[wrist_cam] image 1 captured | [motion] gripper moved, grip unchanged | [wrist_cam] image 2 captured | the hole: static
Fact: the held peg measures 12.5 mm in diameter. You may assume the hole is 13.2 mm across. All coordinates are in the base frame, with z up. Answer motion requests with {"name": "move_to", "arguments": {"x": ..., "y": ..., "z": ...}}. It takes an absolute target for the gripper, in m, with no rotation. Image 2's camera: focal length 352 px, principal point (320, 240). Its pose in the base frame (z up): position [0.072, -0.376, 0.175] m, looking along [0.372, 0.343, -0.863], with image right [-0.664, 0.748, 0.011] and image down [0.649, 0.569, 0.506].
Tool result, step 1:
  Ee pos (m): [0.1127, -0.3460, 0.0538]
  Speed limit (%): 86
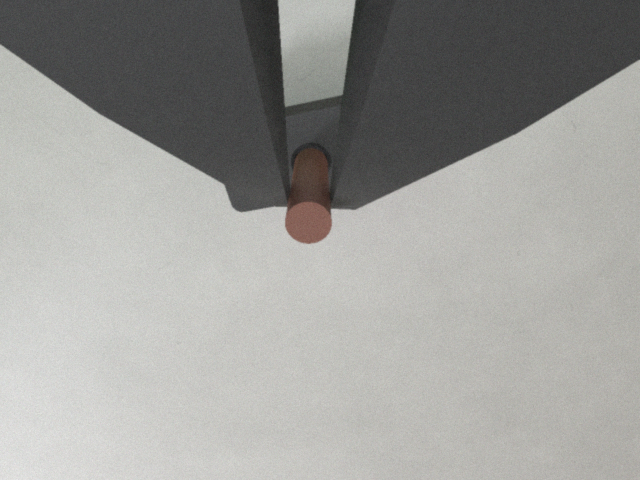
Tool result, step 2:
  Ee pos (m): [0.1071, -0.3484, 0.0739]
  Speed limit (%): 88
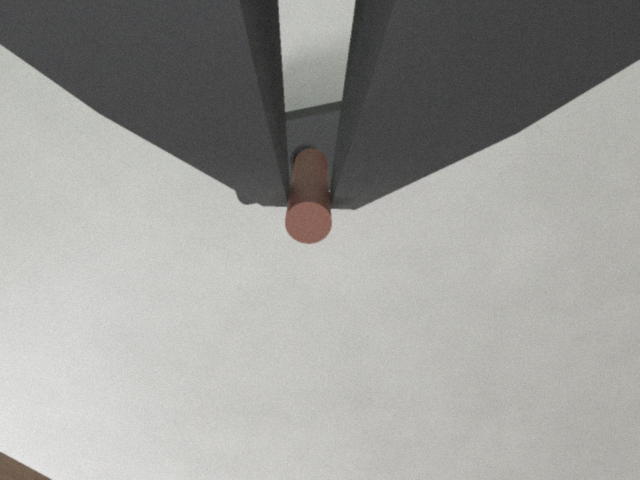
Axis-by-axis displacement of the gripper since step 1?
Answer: [-0.0056, -0.0024, 0.0201]
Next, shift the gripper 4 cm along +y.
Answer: {"name": "move_to", "arguments": {"x": 0.1071, "y": -0.3084, "z": 0.0739}}
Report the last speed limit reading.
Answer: 88%
